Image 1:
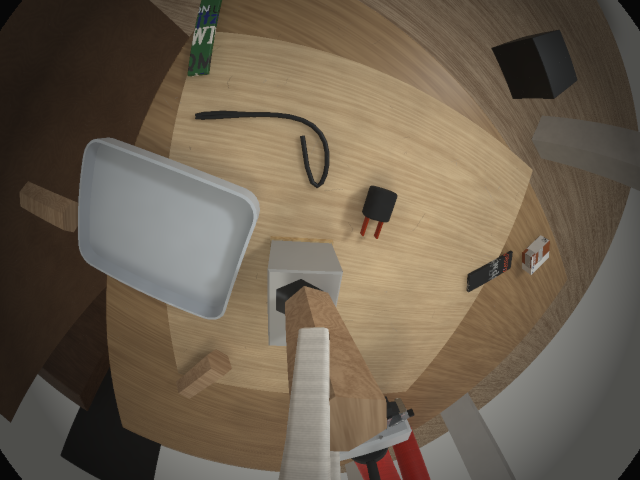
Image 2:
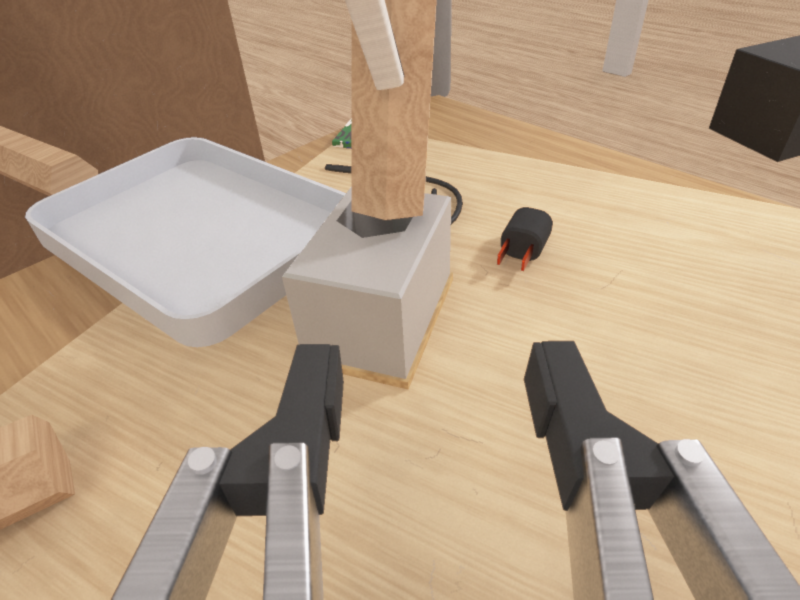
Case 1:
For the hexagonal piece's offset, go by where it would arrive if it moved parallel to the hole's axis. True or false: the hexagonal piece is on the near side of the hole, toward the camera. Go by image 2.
True

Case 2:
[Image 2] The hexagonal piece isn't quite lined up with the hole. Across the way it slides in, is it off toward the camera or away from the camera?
toward

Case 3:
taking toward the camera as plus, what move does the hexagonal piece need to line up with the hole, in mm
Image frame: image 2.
-4 mm

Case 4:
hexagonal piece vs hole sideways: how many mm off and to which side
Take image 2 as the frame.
5 mm, right

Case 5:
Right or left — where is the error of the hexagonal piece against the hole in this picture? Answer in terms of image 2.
Right

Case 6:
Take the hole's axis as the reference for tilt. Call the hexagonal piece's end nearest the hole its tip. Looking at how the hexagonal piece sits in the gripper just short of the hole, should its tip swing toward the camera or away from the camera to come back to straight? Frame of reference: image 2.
Its tip should swing 15° away from the camera.

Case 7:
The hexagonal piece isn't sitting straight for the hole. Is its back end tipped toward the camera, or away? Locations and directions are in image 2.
Away

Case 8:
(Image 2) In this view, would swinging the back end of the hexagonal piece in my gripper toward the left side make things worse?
No
